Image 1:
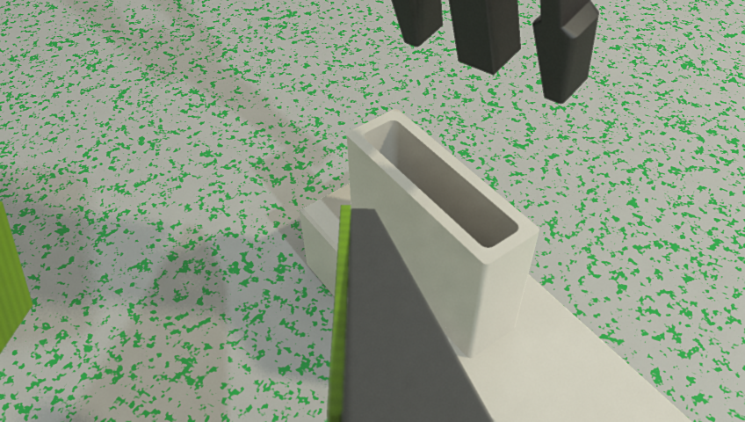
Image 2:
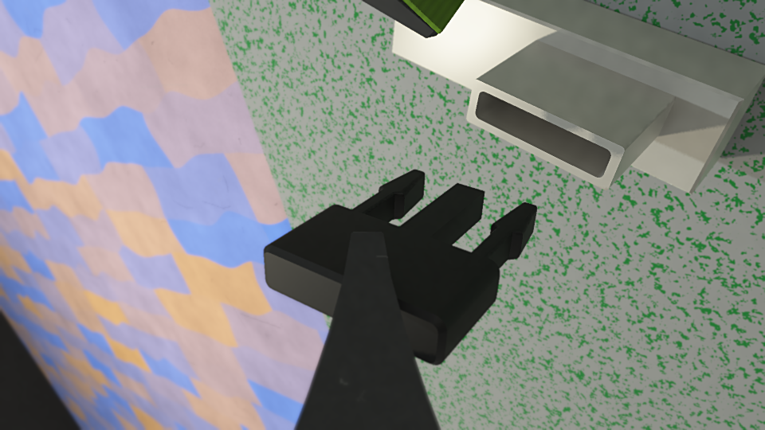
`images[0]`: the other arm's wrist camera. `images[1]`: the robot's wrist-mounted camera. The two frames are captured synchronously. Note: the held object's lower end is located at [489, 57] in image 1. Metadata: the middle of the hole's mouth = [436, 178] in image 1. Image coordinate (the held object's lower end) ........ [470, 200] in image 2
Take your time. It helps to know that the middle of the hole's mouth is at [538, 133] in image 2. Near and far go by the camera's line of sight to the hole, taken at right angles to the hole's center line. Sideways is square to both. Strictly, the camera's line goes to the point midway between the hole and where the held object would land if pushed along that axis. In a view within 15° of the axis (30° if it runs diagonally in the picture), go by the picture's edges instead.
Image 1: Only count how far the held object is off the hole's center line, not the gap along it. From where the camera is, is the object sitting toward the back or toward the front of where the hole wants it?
back
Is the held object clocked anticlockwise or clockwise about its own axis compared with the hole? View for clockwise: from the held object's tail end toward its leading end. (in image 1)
Anticlockwise
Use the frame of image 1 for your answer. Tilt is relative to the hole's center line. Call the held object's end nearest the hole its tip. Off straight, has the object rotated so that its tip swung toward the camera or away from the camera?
Away from the camera
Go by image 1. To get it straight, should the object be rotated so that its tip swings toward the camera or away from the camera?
Toward the camera
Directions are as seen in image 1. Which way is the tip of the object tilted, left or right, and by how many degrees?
Right, 11 degrees
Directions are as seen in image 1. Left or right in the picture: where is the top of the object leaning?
Left
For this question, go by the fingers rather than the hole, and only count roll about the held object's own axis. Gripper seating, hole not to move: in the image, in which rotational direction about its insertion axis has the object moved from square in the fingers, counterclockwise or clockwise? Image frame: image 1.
Counterclockwise
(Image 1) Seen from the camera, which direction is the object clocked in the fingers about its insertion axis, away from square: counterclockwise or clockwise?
counterclockwise
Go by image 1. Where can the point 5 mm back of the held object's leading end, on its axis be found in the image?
[486, 30]
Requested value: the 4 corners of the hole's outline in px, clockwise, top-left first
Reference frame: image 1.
[360, 135], [394, 118], [522, 228], [486, 250]
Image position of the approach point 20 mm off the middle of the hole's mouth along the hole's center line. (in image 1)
[443, 86]
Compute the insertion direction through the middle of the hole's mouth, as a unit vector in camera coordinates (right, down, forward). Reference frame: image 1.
[0.02, 0.67, 0.74]
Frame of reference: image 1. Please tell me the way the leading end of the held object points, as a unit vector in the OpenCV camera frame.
[0.22, 0.62, 0.75]
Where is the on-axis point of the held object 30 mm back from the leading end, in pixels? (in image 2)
[397, 259]
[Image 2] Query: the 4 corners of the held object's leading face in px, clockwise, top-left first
[412, 168], [537, 205], [532, 234], [411, 194]
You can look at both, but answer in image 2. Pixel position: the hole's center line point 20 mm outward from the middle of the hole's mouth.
[491, 171]
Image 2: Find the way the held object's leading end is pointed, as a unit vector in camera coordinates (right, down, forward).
[0.57, -0.39, 0.72]
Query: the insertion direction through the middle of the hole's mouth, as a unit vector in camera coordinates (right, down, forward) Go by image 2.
[0.66, -0.49, 0.57]
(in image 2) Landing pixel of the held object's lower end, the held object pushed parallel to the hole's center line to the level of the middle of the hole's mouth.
[524, 154]
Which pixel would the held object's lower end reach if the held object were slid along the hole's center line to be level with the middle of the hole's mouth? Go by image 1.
[475, 166]
